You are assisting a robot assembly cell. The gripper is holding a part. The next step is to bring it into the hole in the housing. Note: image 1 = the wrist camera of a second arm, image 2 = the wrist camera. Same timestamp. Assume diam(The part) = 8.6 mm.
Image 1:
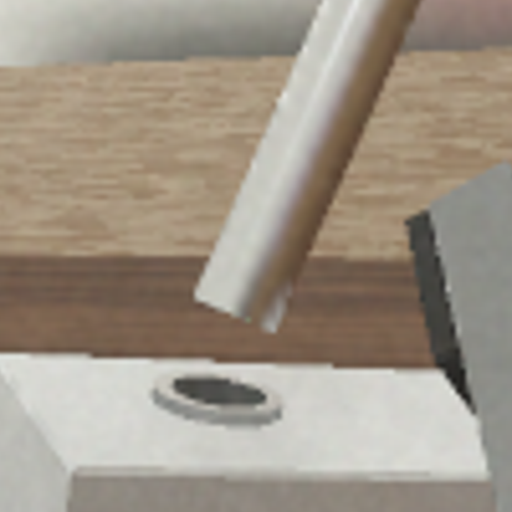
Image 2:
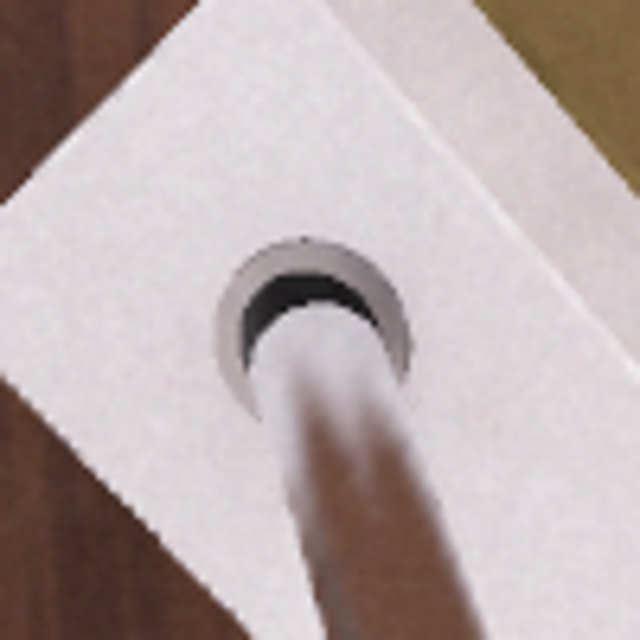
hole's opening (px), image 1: [218, 391]
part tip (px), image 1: [233, 315]
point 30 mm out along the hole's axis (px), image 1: [265, 79]
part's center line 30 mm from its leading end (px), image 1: [361, 25]
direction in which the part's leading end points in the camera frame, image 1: [-0.40, 0.91, 0.08]
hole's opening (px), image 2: [310, 344]
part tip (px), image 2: [319, 370]
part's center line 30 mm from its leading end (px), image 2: [396, 604]
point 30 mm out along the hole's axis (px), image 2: [208, 486]
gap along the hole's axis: 7.2 mm
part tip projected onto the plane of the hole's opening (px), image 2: [340, 339]
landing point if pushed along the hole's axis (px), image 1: [223, 386]

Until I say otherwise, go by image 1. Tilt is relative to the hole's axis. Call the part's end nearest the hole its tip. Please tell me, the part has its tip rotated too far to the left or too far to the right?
Too far to the left.

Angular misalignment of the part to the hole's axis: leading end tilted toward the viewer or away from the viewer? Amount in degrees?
toward, 14.1°

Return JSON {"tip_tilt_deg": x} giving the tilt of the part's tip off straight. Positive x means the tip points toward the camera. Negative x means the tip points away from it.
{"tip_tilt_deg": 14.1}

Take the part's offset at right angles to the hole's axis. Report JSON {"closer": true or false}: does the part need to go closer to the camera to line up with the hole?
{"closer": true}

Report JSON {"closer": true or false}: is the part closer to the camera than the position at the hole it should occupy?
{"closer": false}
